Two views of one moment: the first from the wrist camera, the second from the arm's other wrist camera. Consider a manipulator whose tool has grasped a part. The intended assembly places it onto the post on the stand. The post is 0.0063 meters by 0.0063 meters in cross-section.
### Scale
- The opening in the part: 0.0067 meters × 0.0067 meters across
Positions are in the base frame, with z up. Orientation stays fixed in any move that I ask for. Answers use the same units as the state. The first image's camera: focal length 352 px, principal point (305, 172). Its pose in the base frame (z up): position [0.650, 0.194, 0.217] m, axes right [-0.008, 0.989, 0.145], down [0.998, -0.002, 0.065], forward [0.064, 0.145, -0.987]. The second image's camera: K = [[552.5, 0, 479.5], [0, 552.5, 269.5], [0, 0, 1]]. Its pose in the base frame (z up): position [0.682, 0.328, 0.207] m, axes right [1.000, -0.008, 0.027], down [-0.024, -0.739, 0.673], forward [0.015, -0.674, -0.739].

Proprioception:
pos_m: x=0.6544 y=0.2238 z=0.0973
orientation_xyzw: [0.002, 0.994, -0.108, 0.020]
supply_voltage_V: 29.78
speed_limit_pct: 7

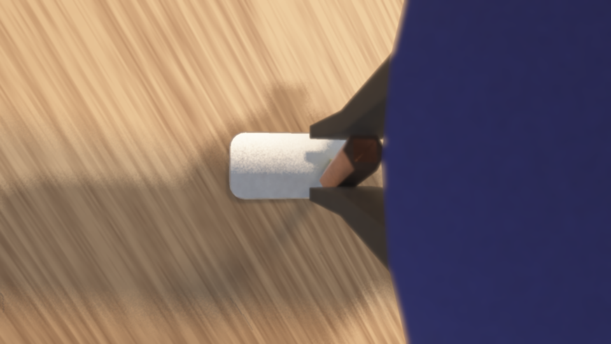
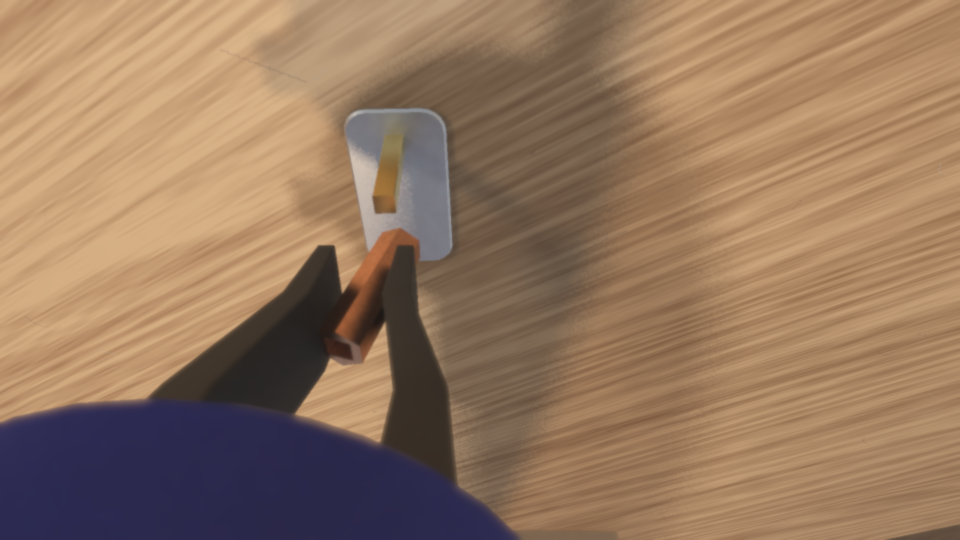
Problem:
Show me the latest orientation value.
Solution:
[0.002, 0.994, -0.108, 0.020]
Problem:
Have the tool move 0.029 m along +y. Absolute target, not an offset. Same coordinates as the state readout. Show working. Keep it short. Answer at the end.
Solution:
Now at x=0.6544 y=0.2238 z=0.0973
Move by x=0.0000 y=0.0290 z=0.0000
x: 0.6544 + 0.0000 = 0.6544
y: 0.2238 + 0.0290 = 0.2528
z: 0.0973 + 0.0000 = 0.0973
Answer: x=0.6544 y=0.2528 z=0.0973
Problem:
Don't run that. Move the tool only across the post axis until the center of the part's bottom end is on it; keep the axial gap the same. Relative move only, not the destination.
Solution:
x=-0.0045 y=0.0096 z=0.0000
